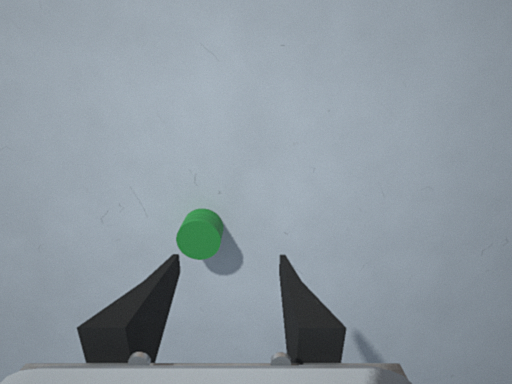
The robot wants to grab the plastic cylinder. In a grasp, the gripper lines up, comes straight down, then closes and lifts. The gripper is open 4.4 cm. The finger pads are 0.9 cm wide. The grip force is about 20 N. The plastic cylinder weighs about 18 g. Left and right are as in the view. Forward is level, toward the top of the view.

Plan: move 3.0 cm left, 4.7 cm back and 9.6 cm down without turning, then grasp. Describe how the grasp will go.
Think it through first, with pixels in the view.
Open fingertips: (177, 243) and (231, 244)
Their height above the table: 0.6 cm
Way in: clear.
The fingers overlap it by 1.6 cm from their tips.
Width at the pads: 3.1 cm
Once gripped, the pads press on it about 15° from head-on.
Weight: about 18 g
Center of mass: (201, 233), 1.3 cm horizontally from the middle of where it's gripped
The pads can hold that.
Answer: It's held firmly, and lifts cleanly.

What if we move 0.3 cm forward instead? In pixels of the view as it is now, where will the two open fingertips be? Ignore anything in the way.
(179, 256) and (279, 256)

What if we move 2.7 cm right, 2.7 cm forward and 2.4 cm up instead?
(236, 236) and (368, 237)
